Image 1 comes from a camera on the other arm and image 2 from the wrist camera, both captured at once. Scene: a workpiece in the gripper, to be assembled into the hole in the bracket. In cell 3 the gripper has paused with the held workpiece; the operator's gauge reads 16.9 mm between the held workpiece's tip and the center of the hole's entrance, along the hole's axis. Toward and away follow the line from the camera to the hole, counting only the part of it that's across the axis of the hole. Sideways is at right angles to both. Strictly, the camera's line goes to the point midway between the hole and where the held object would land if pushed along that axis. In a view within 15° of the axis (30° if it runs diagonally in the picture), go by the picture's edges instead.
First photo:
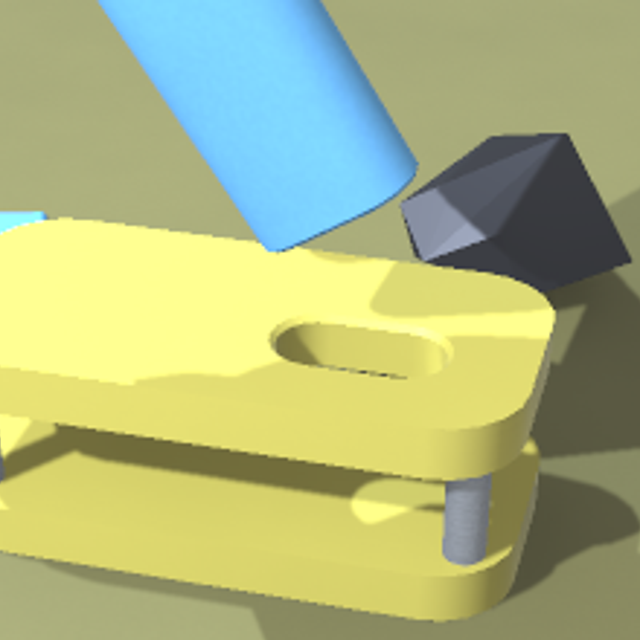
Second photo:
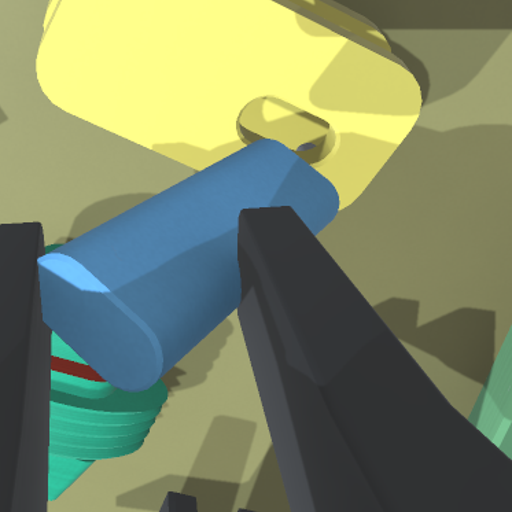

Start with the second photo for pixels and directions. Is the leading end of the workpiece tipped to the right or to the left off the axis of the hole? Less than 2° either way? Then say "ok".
right

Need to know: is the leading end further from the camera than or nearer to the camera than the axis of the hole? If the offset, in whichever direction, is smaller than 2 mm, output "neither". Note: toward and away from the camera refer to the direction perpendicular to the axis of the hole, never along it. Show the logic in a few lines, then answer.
The second photo: leading end at (290, 182), hole at (288, 133)
The first photo: leading end at (342, 210), hole at (360, 345)
Let g be the gap along the axis, d the offset away from the second photo's camera, and s the offset to the right in the second photo
s ≈ -2.6 mm
In the second photo it looks 8.2 mm out along the axis: 0.48 g + 0.88 d + 0.01 s = 8.2
In the first photo it looks 13.8 mm out along the axis: 0.86 g - 0.41 d + 0.3 s = 13.8
Solving: g = 17.0 mm, d = 0.1 mm
Final answer: neither

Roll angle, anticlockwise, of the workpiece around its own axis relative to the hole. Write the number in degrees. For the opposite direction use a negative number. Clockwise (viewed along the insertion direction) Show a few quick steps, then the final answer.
Across its leading end, its midline runs from (250, 150) to (331, 215)
Matched to the hole, that would run from (249, 152) to (332, 214)
So it's rolled about 2° clockwise
Final answer: -2

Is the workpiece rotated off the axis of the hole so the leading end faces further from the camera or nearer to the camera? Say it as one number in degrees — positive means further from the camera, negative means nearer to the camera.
25

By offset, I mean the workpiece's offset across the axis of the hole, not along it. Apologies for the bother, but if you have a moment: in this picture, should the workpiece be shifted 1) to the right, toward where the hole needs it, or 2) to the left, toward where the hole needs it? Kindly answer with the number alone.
1

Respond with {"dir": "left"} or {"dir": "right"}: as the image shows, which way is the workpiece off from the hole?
{"dir": "left"}
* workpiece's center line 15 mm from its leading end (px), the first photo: (262, 84)
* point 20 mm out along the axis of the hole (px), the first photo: (363, 175)
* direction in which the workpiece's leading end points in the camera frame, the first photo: [0.52, 0.69, 0.51]
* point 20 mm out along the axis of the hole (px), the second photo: (308, 186)
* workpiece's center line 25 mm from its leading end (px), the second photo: (234, 222)
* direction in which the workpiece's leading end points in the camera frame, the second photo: [0.54, -0.29, 0.79]
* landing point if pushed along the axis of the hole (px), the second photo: (274, 138)
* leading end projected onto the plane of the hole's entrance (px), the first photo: (341, 352)
